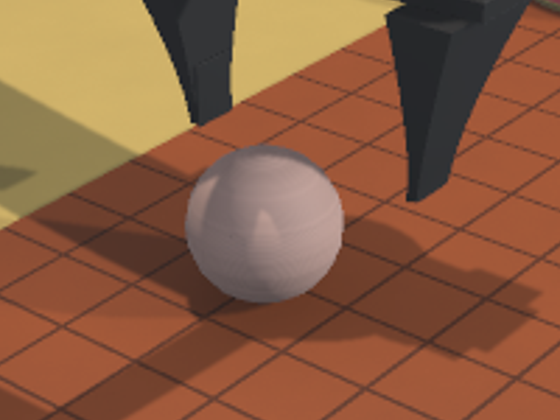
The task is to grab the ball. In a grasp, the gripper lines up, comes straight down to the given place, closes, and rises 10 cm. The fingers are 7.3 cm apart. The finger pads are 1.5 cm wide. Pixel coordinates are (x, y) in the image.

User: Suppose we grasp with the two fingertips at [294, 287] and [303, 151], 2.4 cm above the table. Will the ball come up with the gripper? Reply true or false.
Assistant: true
